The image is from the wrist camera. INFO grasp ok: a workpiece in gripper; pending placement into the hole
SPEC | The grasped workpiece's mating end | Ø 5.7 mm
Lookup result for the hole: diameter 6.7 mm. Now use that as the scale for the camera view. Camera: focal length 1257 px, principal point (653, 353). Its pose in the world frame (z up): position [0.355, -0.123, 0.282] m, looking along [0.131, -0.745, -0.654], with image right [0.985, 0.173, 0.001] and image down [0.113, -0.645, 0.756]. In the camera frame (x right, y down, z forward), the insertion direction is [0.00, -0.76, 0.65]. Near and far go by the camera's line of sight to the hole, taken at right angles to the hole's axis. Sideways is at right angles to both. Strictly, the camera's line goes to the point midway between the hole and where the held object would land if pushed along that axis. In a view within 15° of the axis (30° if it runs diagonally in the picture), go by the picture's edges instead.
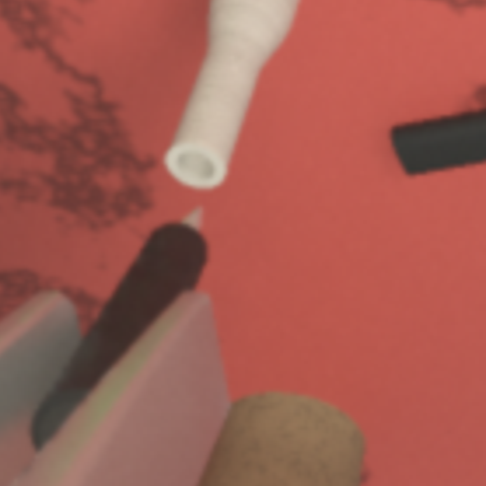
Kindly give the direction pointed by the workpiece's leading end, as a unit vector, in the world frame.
[-0.14, -0.53, -0.84]
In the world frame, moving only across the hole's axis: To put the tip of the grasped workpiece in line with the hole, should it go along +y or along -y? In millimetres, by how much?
+y, 0.5 mm
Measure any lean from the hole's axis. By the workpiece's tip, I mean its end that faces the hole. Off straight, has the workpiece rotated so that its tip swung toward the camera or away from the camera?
Away from the camera
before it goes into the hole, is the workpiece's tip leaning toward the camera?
no
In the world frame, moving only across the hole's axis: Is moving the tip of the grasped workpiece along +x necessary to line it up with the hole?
no
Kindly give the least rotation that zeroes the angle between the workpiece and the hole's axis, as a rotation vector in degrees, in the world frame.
[32, -8, 0]
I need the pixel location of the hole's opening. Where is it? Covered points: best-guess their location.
(195, 166)
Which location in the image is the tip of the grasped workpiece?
(198, 211)
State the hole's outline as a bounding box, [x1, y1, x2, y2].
[176, 151, 215, 180]
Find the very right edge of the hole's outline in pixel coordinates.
(214, 172)
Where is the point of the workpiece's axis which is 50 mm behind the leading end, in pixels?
(159, 285)
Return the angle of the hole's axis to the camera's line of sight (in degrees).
44 degrees
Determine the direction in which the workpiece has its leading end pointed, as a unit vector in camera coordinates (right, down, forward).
[-0.23, -0.31, 0.92]
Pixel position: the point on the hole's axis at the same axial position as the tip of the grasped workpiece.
(181, 207)
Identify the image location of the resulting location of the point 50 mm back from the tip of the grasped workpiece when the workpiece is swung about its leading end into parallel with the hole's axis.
(119, 440)
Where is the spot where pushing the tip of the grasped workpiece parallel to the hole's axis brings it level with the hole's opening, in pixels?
(212, 170)
